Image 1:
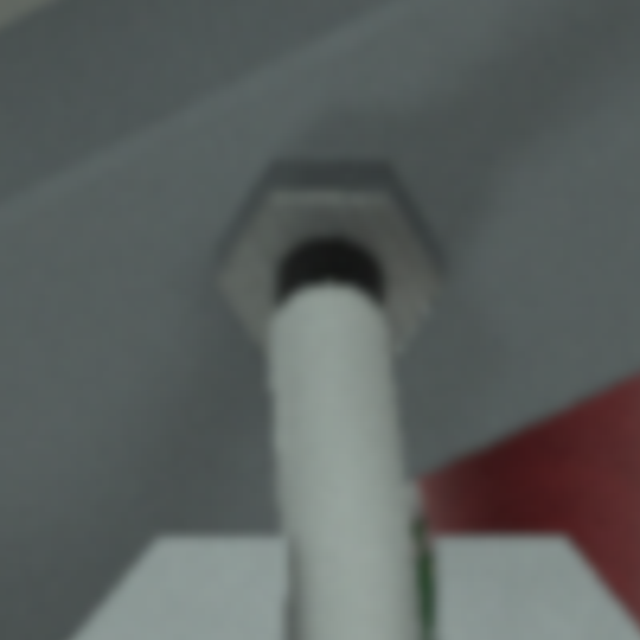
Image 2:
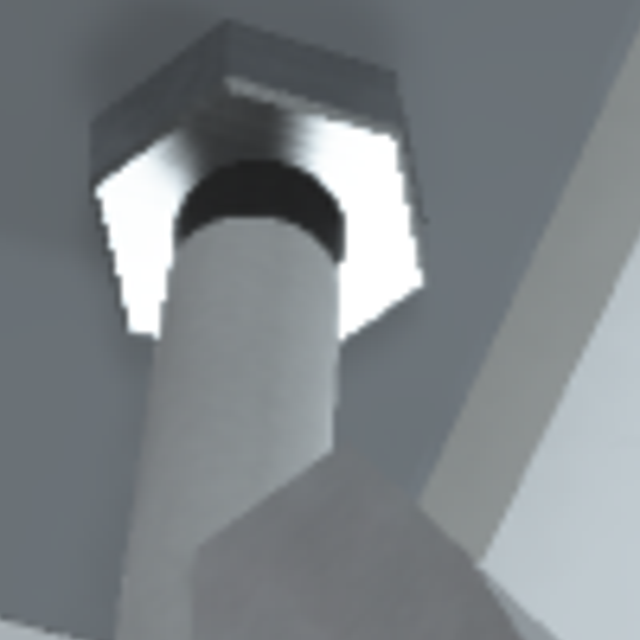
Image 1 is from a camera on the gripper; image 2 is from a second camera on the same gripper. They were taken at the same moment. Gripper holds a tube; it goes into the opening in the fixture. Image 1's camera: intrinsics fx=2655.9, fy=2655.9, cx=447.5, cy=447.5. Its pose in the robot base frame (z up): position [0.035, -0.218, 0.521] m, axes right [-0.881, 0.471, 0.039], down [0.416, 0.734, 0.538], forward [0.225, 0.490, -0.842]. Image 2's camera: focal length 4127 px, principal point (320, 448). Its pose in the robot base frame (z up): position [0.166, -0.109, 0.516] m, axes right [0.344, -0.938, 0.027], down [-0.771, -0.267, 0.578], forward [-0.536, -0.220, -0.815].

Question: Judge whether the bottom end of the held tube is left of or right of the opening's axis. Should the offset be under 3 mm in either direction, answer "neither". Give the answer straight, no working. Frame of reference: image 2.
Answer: neither
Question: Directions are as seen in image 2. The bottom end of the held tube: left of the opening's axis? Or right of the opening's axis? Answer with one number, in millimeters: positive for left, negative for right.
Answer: 0.4
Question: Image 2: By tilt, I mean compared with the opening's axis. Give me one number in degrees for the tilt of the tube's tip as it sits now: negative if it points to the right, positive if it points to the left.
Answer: -4°
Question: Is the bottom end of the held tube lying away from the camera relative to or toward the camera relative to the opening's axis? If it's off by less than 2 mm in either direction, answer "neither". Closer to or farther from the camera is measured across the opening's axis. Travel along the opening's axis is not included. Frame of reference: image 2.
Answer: neither
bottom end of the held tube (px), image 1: (328, 335)
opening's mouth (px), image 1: (329, 287)
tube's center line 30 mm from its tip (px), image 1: (354, 631)
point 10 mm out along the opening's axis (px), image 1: (329, 364)
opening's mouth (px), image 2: (260, 235)
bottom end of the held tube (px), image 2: (252, 292)
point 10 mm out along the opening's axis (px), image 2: (264, 366)
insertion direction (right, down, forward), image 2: [-0.03, -0.58, 0.82]
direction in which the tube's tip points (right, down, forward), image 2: [0.04, -0.57, 0.82]
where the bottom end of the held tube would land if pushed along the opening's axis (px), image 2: (251, 225)
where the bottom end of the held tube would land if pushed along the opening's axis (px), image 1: (328, 295)
